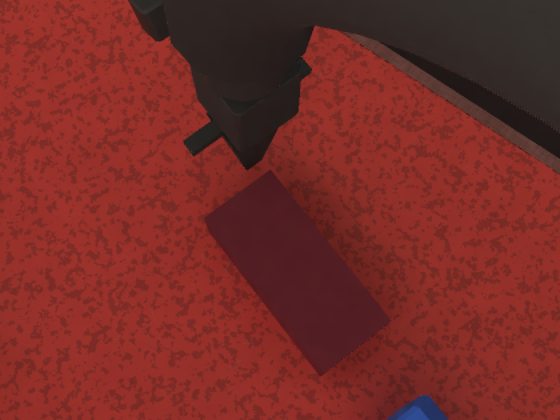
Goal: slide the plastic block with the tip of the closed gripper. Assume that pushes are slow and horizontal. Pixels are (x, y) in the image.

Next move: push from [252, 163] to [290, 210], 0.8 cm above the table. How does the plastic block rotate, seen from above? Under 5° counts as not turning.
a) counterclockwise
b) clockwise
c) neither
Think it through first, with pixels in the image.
In the image, it goes mostly down.
The center of mass is at [295, 273].
The push's line passes right of the center of mass.
Pushing down, right of the center of mass, turns it clockwise.
Answer: b
